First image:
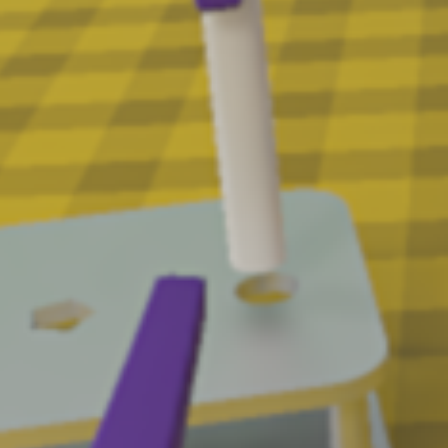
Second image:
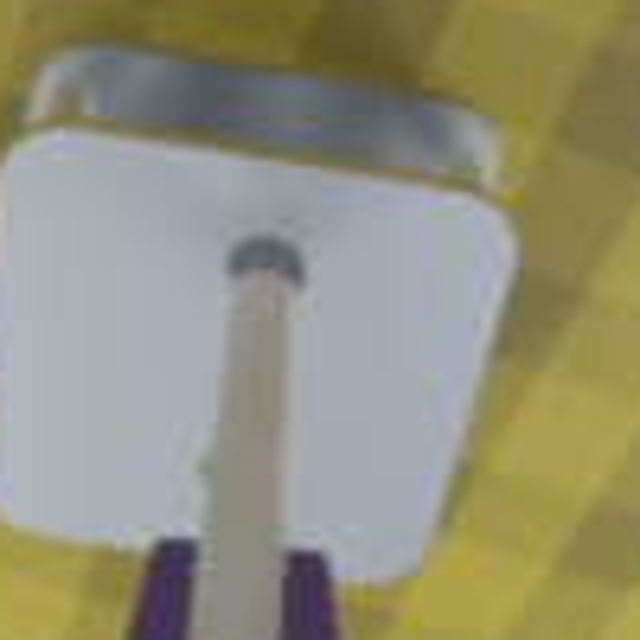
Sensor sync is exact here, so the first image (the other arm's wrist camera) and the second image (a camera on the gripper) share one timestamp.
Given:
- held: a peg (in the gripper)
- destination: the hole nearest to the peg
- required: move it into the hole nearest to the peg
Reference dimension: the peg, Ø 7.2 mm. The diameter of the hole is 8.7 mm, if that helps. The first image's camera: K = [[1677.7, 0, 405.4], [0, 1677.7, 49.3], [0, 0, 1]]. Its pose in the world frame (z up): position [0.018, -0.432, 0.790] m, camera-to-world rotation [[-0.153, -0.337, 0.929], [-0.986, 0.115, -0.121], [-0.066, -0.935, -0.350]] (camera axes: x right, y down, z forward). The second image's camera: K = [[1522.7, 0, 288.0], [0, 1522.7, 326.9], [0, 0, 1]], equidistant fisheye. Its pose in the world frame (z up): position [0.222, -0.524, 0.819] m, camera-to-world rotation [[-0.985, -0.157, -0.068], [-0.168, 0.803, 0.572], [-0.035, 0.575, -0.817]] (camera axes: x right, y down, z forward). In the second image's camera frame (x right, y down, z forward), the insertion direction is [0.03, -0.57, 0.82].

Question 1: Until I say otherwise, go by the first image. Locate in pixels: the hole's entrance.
(267, 288)
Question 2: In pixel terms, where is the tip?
(258, 259)
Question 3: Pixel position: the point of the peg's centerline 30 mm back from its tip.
(235, 43)
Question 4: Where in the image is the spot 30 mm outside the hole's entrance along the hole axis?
(244, 75)
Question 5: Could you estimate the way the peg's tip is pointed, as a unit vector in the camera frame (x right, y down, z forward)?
[0.06, 0.93, 0.35]
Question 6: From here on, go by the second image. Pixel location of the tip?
(262, 300)
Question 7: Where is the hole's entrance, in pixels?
(265, 271)
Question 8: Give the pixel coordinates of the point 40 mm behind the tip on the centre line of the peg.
(239, 571)
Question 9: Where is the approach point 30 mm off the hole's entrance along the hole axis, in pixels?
(249, 454)
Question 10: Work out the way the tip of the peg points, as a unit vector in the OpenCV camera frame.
[0.03, -0.57, 0.82]
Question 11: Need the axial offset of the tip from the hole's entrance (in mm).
4.4 mm
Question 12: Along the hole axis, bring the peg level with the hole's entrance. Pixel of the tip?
(264, 276)
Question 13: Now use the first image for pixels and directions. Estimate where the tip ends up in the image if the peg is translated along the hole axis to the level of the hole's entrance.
(262, 289)
